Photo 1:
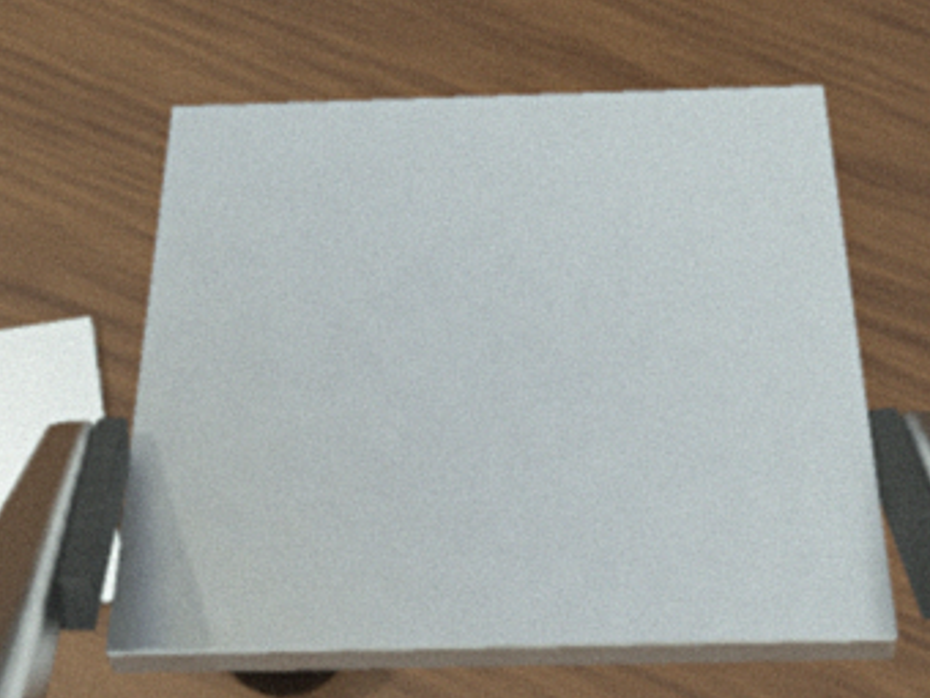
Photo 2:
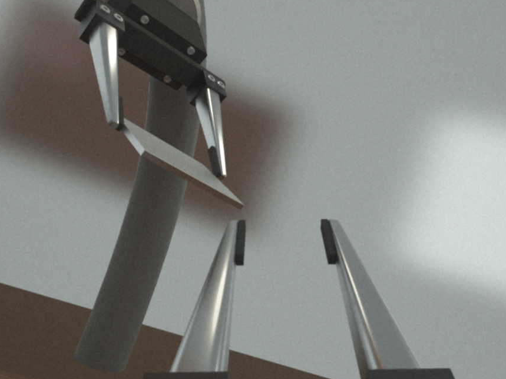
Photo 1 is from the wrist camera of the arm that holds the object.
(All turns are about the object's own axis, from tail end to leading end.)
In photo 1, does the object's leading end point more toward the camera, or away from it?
away

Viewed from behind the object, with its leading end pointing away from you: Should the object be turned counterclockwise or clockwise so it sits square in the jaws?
clockwise

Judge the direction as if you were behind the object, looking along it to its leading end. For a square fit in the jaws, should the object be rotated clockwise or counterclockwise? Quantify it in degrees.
clockwise, 3°
